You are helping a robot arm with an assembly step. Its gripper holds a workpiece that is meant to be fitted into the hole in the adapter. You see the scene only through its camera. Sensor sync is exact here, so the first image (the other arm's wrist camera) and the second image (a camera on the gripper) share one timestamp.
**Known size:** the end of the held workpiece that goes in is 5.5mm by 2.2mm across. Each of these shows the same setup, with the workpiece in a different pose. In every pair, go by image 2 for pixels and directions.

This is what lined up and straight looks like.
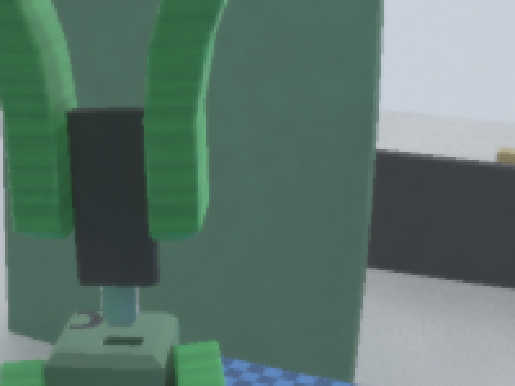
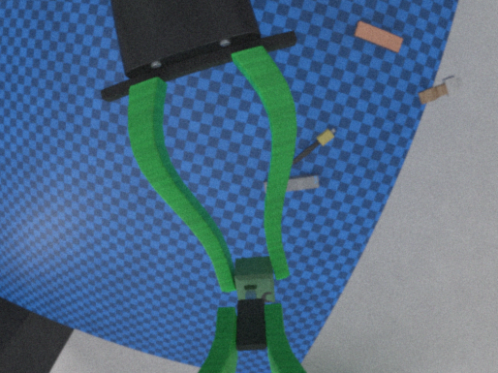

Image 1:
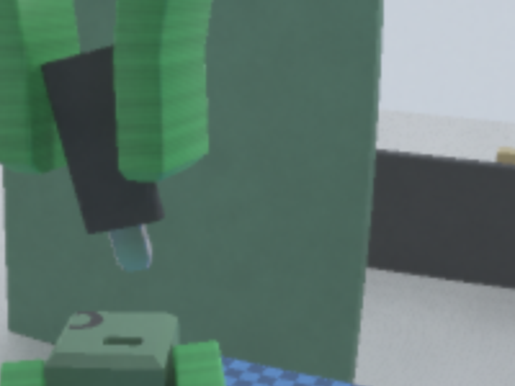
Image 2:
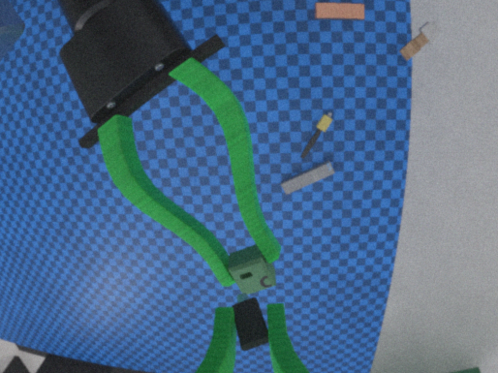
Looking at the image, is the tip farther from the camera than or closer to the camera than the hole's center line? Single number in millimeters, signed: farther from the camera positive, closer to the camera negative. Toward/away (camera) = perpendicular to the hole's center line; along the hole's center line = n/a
2.9
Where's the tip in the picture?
(241, 294)
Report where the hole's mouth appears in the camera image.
(246, 275)
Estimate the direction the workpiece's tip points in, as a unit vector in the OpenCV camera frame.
[-0.19, -0.32, 0.93]
